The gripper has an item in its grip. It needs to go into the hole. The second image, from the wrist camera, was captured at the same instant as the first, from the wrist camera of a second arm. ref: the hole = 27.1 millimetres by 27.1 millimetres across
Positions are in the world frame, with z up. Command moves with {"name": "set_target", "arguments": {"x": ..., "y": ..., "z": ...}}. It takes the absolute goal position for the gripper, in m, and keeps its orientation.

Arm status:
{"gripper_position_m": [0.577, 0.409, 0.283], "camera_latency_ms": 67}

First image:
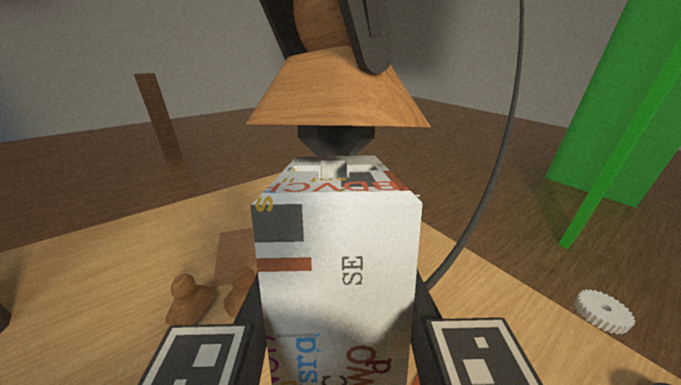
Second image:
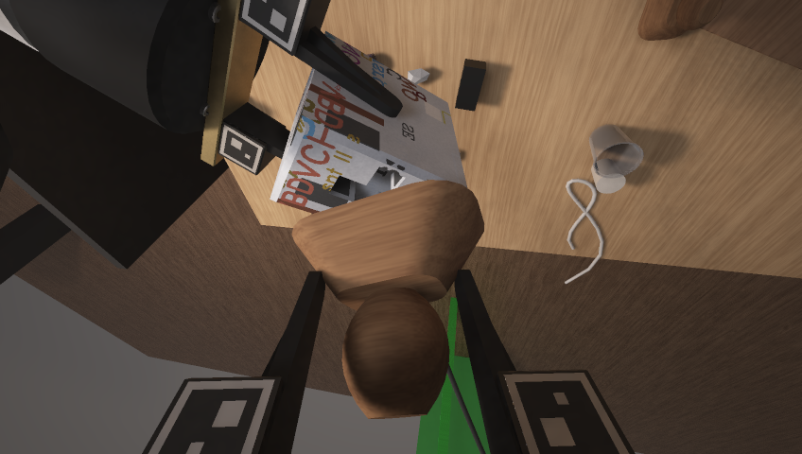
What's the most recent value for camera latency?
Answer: 67 ms

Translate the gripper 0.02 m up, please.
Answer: {"name": "set_target", "arguments": {"x": 0.577, "y": 0.409, "z": 0.303}}
